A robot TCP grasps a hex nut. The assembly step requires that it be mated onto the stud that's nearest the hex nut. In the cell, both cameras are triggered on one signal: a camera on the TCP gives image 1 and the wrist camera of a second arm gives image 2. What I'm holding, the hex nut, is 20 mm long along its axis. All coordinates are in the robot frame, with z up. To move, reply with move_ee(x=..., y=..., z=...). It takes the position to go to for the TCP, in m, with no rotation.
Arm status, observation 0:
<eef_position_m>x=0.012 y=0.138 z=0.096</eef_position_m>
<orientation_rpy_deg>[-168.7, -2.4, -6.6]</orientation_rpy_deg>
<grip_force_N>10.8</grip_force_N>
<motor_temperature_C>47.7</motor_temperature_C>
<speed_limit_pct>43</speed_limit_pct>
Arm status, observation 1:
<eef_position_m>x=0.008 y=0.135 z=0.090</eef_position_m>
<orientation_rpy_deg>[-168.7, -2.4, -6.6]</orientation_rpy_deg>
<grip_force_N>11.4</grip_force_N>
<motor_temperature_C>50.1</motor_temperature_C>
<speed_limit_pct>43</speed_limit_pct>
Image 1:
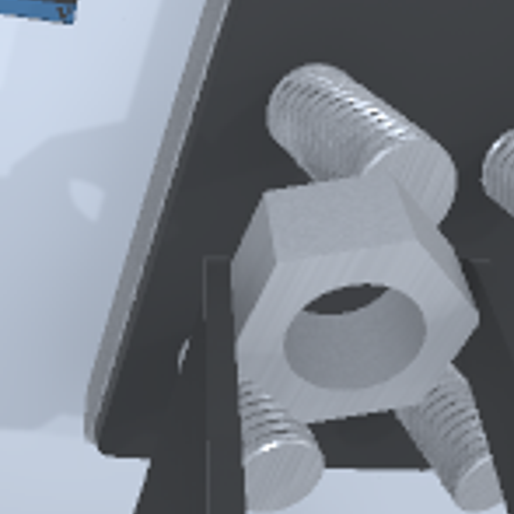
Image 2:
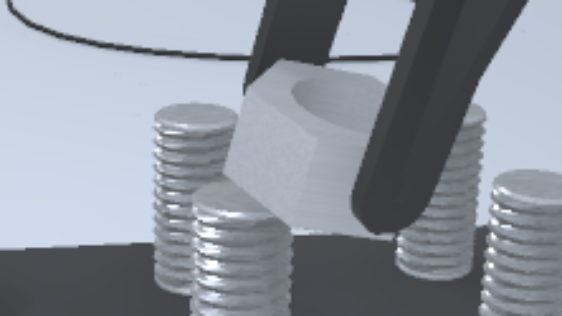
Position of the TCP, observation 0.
x=0.012 y=0.138 z=0.096
